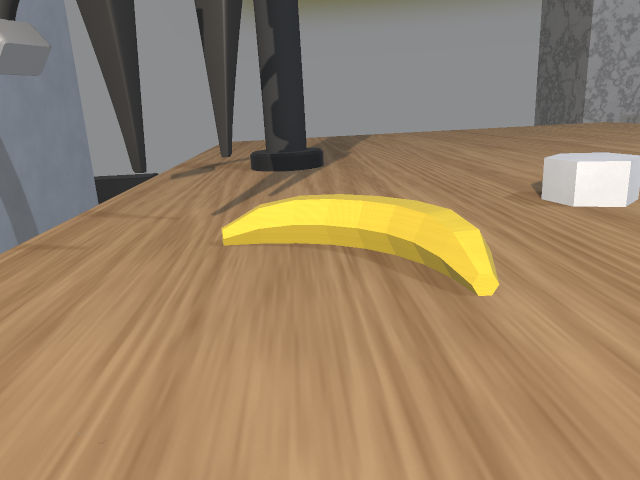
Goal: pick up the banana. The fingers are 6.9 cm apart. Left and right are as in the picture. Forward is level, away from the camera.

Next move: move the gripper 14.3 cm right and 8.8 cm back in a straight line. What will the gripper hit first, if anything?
Nothing
